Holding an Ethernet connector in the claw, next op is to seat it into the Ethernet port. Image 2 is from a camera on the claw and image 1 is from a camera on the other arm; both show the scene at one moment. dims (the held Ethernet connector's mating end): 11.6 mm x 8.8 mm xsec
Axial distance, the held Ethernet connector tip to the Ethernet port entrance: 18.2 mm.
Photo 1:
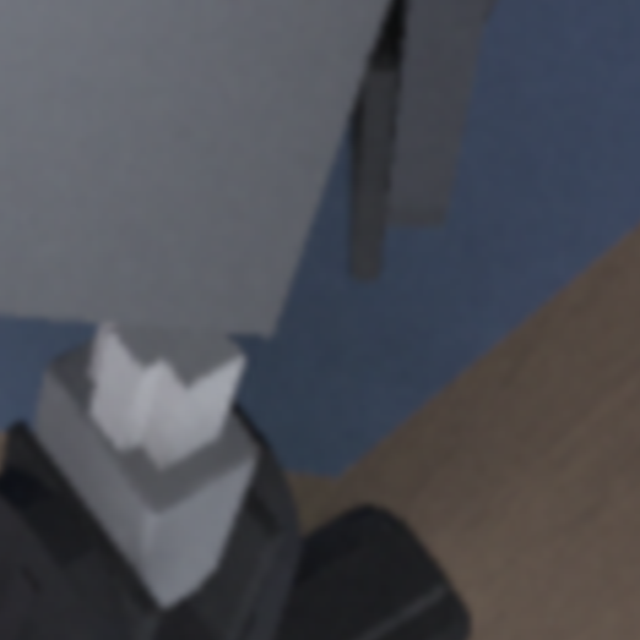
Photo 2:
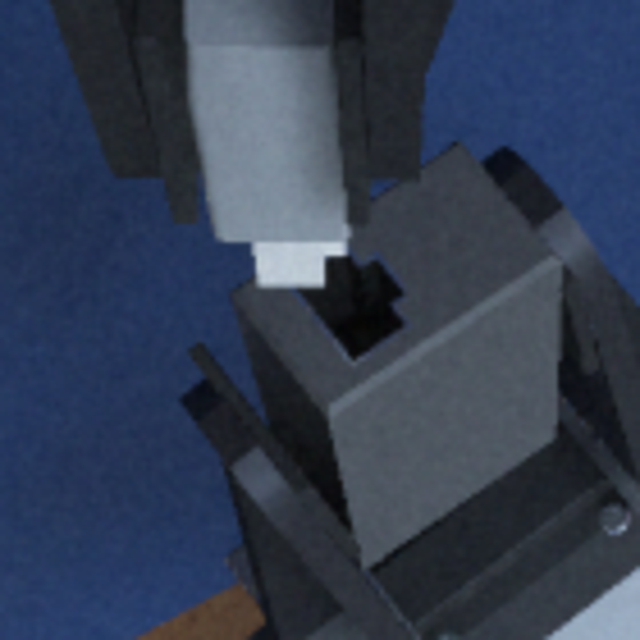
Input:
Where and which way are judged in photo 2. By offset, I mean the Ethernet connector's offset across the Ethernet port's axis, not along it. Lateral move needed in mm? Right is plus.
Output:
4.4 mm

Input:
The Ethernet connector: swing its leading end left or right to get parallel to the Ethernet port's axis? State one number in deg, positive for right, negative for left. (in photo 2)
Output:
3

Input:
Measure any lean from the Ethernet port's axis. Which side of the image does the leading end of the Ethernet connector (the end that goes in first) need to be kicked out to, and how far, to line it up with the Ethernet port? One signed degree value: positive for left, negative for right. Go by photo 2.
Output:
-3°

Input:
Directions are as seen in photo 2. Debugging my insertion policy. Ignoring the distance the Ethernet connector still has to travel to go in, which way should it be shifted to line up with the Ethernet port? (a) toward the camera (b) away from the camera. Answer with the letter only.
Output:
b

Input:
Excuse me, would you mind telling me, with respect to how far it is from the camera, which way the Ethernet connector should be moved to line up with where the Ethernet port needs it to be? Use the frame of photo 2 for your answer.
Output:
Farther from the camera

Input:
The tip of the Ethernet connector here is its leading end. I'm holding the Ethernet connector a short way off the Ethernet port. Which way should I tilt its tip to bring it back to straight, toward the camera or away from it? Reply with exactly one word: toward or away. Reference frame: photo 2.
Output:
toward

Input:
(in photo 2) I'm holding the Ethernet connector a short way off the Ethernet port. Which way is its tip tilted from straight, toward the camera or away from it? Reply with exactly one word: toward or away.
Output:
away

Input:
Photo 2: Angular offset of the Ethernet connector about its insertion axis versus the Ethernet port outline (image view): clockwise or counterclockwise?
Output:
clockwise

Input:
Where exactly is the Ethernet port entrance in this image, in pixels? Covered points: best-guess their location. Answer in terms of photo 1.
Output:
(148, 218)

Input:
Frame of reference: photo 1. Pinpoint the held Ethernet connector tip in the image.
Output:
(176, 321)

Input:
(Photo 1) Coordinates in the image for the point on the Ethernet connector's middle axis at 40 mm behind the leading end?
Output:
(119, 526)

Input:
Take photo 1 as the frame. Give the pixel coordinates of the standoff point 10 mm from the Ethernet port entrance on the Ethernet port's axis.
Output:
(135, 279)

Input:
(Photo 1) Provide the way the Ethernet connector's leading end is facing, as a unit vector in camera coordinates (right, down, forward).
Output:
[0.19, -0.32, -0.93]

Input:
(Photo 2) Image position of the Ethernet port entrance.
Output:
(348, 304)

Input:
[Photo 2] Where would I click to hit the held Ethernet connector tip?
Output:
(293, 234)

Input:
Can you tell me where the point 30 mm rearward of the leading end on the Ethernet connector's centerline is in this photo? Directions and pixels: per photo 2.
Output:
(274, 67)

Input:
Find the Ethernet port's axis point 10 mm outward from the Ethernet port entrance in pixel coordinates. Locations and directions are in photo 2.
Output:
(340, 258)

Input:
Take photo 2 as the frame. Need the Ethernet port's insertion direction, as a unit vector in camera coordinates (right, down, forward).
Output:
[0.05, 0.28, 0.96]

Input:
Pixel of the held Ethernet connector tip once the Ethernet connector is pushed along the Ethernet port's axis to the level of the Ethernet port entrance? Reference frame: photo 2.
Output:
(312, 320)

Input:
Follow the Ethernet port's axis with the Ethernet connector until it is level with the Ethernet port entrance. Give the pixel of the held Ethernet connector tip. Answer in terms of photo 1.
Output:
(204, 214)

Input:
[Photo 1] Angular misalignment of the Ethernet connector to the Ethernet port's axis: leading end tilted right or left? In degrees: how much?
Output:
Right, 1°
